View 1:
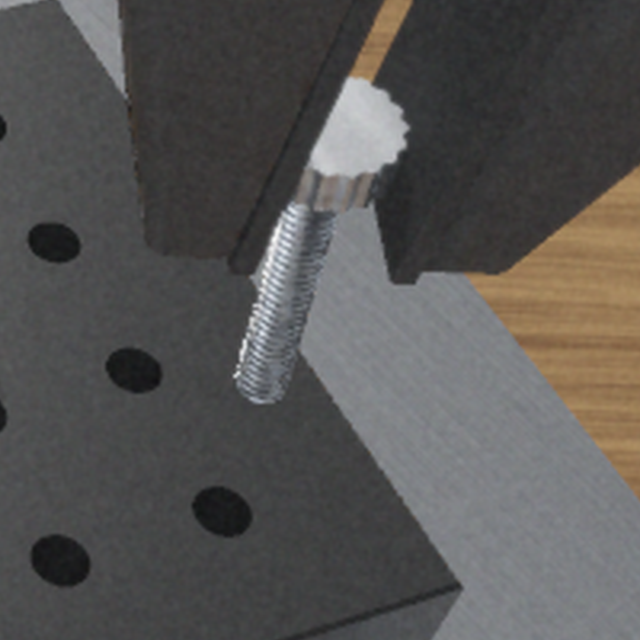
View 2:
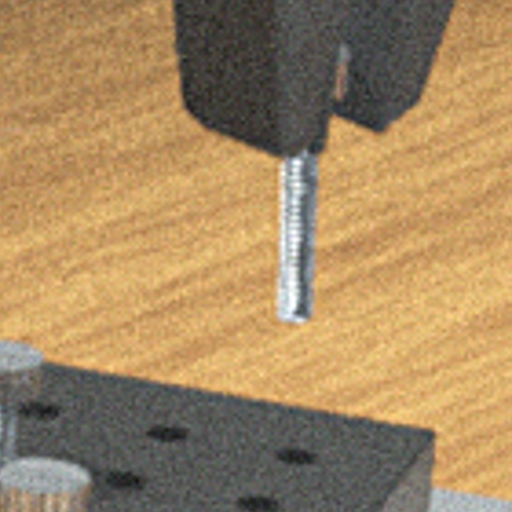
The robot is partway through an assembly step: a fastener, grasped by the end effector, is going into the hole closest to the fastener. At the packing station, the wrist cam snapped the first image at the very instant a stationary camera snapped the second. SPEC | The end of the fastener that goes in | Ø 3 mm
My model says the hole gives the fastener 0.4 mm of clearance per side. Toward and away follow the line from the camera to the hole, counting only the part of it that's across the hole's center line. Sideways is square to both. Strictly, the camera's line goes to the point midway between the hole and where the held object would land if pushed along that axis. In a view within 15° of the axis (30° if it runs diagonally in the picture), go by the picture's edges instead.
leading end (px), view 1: (260, 384)
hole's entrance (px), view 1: (222, 511)
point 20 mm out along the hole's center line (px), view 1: (310, 317)
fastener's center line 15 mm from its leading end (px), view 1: (305, 224)
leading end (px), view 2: (295, 317)
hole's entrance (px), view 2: (296, 456)
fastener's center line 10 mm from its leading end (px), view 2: (299, 205)
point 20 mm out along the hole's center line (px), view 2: (315, 230)
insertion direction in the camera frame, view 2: [-0.06, 0.88, 0.47]
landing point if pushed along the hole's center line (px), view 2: (283, 456)
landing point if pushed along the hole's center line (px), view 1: (209, 500)

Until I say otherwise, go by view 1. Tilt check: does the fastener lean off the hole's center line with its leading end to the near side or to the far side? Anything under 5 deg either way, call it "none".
none

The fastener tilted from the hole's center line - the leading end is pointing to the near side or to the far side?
far side

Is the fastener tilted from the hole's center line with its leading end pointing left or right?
right

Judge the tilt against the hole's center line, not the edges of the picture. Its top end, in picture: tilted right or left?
left

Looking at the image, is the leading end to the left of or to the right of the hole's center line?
left

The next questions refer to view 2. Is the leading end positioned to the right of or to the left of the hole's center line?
left
